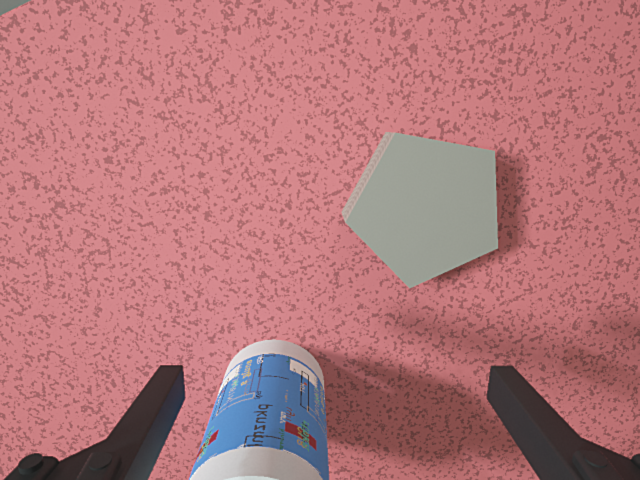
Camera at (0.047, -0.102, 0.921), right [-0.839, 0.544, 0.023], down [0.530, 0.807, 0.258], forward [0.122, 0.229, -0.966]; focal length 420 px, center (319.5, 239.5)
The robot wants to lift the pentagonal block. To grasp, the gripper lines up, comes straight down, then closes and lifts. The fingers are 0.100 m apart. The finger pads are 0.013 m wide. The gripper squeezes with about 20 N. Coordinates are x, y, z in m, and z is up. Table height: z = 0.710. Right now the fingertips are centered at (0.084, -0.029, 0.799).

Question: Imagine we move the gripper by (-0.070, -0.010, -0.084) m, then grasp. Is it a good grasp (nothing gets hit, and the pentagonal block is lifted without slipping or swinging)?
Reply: Yes

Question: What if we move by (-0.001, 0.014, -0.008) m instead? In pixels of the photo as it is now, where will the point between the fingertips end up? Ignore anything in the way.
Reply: (360, 396)

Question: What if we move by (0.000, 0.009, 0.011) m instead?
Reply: (355, 423)
